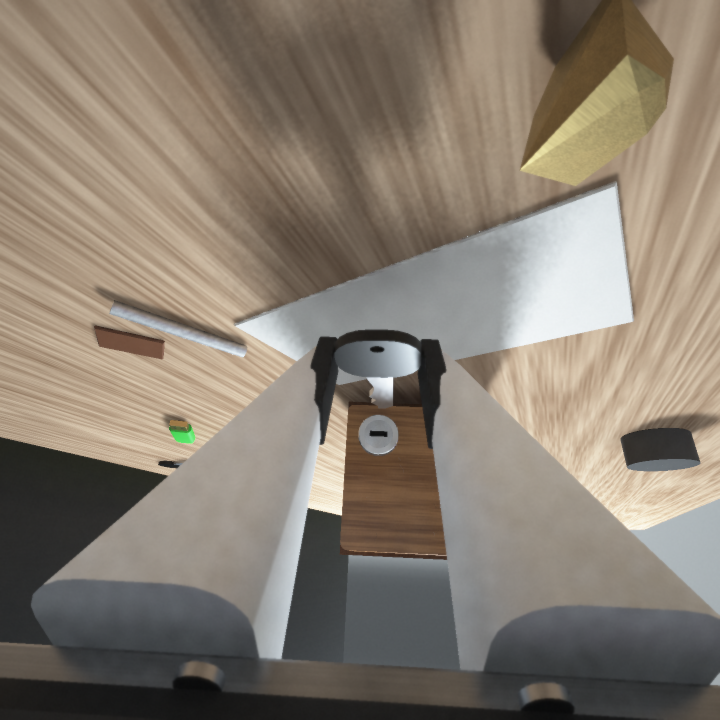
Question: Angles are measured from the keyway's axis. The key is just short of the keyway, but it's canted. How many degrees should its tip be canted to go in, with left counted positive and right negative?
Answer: +3°
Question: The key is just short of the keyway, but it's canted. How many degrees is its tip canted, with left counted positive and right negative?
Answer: -3°
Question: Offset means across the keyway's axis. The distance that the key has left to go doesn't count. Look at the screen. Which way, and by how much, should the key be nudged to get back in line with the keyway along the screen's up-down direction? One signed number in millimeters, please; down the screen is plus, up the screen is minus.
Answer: -3.7 mm
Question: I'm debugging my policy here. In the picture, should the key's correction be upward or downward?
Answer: Upward
